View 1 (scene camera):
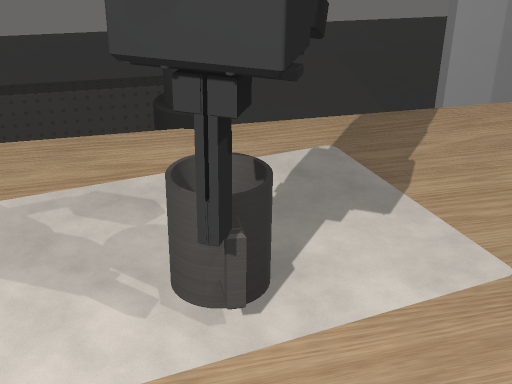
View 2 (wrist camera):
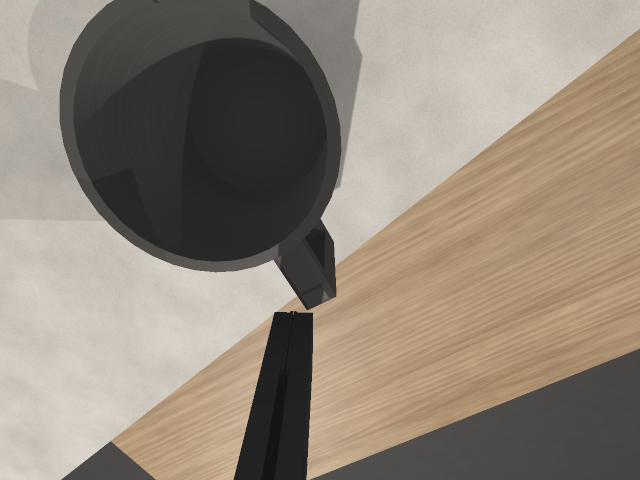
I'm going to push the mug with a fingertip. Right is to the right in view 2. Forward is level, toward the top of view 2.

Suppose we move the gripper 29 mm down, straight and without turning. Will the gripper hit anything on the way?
Yes

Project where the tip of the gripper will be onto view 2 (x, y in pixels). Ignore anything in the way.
(300, 293)

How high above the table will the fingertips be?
47 mm

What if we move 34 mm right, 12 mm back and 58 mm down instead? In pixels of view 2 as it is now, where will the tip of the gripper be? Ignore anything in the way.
(369, 285)

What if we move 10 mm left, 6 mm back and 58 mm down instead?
(285, 273)

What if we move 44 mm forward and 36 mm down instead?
(299, 189)

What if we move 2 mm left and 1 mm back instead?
(288, 339)
